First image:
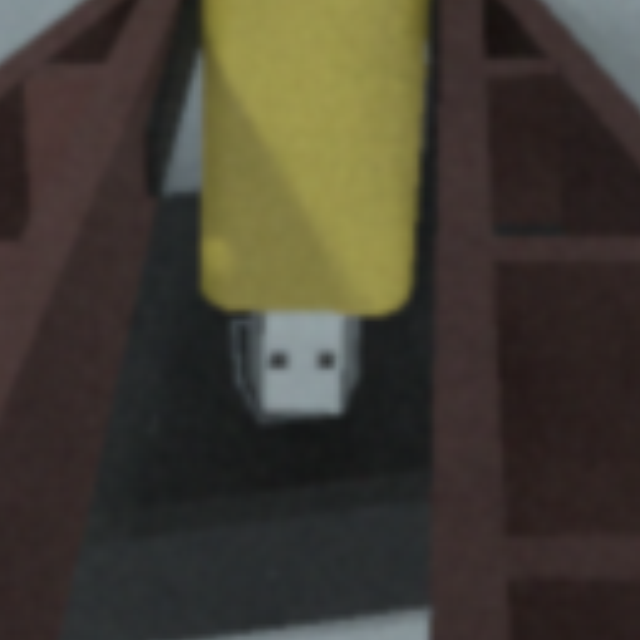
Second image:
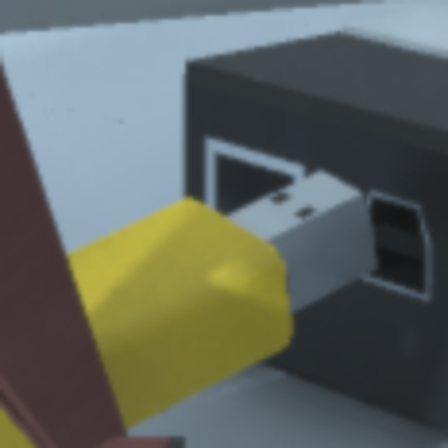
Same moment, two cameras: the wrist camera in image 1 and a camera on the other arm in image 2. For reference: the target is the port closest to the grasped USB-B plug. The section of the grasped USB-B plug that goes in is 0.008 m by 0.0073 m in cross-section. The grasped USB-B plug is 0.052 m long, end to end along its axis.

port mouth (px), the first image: (296, 364)
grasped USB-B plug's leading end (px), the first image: (302, 373)
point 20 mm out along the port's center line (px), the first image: (291, 230)
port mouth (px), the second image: (394, 243)
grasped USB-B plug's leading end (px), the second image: (346, 216)
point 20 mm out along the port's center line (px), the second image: (222, 290)
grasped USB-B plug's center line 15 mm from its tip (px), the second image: (211, 283)
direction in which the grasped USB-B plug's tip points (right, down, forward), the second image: [0.73, -0.31, 0.61]
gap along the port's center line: 5.7 mm
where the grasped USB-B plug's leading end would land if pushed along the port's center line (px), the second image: (393, 204)
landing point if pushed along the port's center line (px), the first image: (303, 409)
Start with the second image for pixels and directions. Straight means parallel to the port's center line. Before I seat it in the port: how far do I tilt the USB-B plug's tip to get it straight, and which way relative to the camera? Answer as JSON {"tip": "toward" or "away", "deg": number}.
{"tip": "away", "deg": 8}
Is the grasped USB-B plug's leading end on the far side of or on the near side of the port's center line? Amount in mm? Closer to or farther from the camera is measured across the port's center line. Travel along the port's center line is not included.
near side, 1.2 mm
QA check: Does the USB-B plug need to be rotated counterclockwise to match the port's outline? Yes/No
Yes
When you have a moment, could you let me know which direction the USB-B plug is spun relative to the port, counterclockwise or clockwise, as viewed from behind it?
Clockwise
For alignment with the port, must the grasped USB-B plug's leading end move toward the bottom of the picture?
yes
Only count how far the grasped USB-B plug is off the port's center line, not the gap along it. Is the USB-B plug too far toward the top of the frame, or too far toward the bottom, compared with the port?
Too far toward the top
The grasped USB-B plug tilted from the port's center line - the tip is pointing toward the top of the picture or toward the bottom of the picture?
up
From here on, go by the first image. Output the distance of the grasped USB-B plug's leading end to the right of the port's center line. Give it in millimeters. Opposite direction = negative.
+0.5
